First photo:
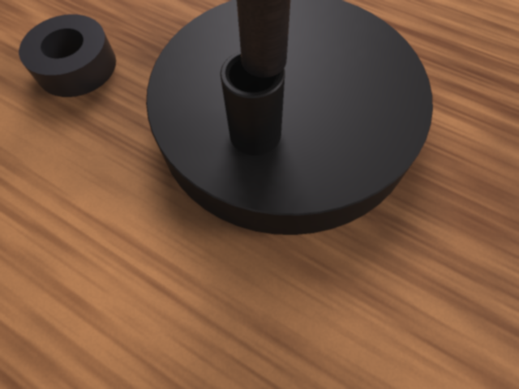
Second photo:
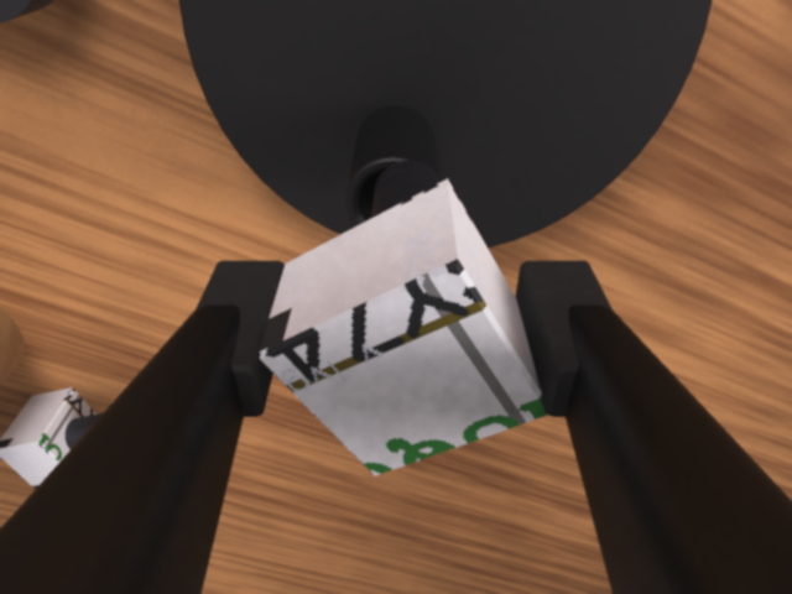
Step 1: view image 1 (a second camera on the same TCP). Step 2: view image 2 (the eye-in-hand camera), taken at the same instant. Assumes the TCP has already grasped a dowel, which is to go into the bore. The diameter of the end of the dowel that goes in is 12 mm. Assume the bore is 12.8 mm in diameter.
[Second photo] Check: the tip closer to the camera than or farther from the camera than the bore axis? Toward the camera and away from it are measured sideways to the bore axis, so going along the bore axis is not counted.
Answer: Closer

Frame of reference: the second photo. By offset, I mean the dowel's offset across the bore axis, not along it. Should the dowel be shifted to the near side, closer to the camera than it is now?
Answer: No

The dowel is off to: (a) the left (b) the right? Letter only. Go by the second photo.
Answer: b

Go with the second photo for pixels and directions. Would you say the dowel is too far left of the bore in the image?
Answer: No
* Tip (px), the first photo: (264, 60)
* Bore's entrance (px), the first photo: (252, 71)
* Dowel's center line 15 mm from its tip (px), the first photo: (263, 10)
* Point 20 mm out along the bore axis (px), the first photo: (249, 3)
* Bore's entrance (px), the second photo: (393, 204)
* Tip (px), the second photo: (409, 193)
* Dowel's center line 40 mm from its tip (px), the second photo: (409, 346)
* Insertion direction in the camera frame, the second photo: [0.02, -0.60, 0.80]
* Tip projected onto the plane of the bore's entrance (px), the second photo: (409, 189)
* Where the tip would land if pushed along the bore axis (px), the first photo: (264, 64)
